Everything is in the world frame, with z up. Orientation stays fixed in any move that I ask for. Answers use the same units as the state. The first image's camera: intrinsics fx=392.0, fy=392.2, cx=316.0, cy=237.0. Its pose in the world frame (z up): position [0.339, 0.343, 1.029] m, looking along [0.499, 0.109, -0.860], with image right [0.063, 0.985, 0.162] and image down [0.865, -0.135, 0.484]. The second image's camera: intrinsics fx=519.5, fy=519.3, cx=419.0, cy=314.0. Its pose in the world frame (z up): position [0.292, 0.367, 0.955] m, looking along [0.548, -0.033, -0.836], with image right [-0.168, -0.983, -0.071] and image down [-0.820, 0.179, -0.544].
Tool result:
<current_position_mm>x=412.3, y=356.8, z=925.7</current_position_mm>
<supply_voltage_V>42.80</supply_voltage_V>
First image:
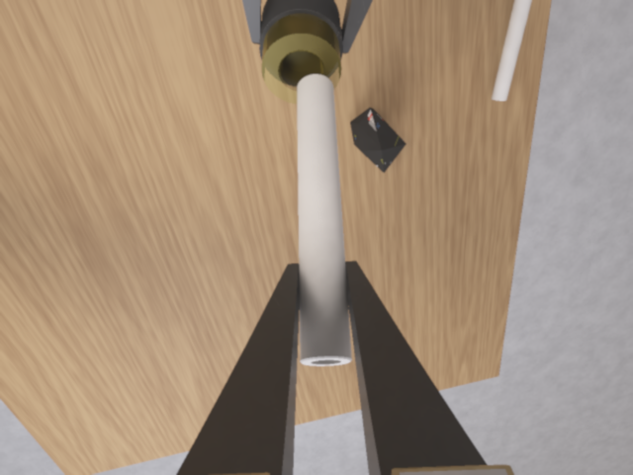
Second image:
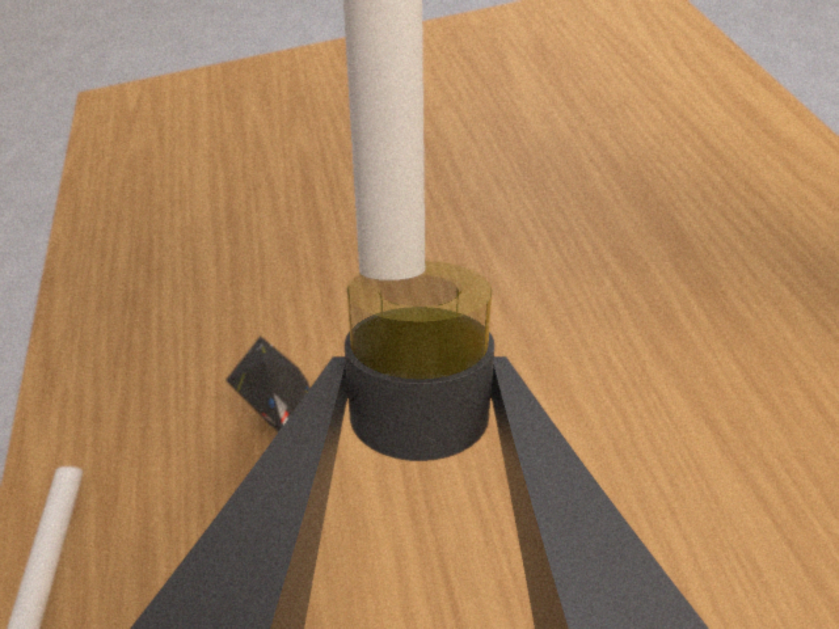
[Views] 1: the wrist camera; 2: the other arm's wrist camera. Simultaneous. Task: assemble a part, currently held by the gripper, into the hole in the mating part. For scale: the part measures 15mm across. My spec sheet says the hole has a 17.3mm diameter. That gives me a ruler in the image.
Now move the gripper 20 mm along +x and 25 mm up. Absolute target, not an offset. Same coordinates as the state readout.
x=432.3, y=356.8, z=950.7
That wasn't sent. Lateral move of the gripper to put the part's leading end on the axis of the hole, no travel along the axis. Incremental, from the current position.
x=-6.3, y=-5.4, z=2.5
